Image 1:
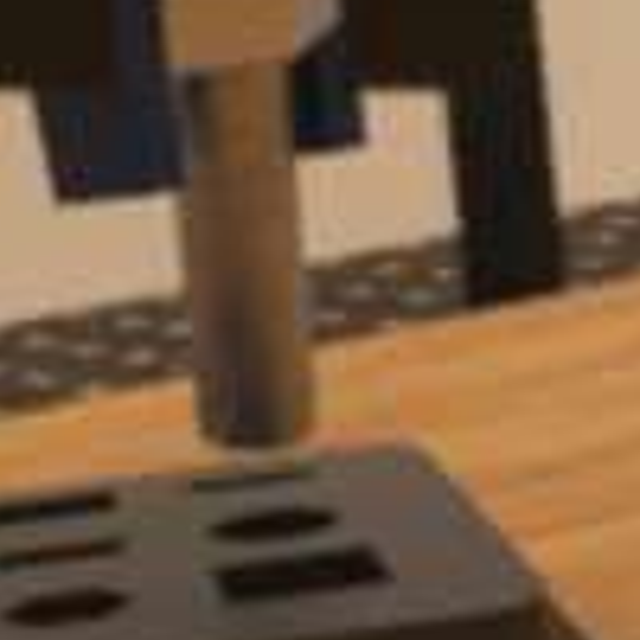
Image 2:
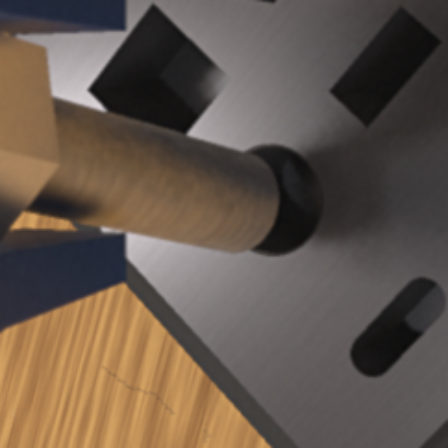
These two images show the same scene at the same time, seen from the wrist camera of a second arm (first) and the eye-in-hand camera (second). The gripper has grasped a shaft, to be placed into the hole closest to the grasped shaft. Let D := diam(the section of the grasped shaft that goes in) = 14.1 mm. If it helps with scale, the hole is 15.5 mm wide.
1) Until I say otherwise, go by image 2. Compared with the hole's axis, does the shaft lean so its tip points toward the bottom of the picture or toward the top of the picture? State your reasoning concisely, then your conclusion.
Tip at (236, 202)
30 mm back along its center line: (89, 166)
If it were straight, that would be at (127, 215)
The difference has a component of 53.1 px toward the top of the picture
At about 8.27 px/mm, that's 53.1 / 8.27 = 6.4 mm
Its tail end leans asin(6.4 / 30) = 12° that way, so its tip points toward the bottom of the picture
Answer: down
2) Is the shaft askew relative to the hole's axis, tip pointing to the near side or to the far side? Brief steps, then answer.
Tip at (236, 202)
30 mm back along its center line: (89, 166)
If it were straight, that would be at (127, 215)
The difference has a component of 37.3 px to the far side
At about 7.06 px/mm, that's 37.3 / 7.06 = 5.3 mm
Its tail end leans asin(5.3 / 30) = 10° that way, so its tip points to the near side
Answer: near side
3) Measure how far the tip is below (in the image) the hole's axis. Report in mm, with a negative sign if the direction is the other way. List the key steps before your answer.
Tip at (236, 202), hole at (270, 200)
Gap along the axis ≈ 12.1 mm
Pushed straight in, it lands at (272, 198)
Its miss has a component of 1.3 px toward the top of the picture
Scale that way ≈ 6.89 px/mm
Offset = 1.3 / 6.89 = 0.2 mm
Answer: -0.2
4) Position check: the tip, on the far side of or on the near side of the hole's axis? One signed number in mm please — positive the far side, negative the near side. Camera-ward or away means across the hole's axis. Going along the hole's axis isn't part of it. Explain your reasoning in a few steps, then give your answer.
Image 2: tip at (236, 202), hole at (270, 200)
Image 1: tip at (258, 424), hole at (273, 524)
Let g be the gap along the axis, d the offset away from image 2's camera, and s the offset downward in image 2
s ≈ -0.2 mm
In image 2 it looks 4.7 mm out along the axis: 0.41 g + 0.91 d = 4.7
In image 1 it looks 11.8 mm out along the axis: 0.97 g - 0.13 d + 0.19 s = 11.8
Solving: g = 12.2 mm, d = -0.3 mm
Answer: -0.3
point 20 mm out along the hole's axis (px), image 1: (253, 357)
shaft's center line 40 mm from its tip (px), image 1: (226, 103)
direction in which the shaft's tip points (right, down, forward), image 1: [0.10, 0.90, 0.42]
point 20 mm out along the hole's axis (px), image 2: (209, 207)
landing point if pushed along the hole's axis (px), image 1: (270, 524)
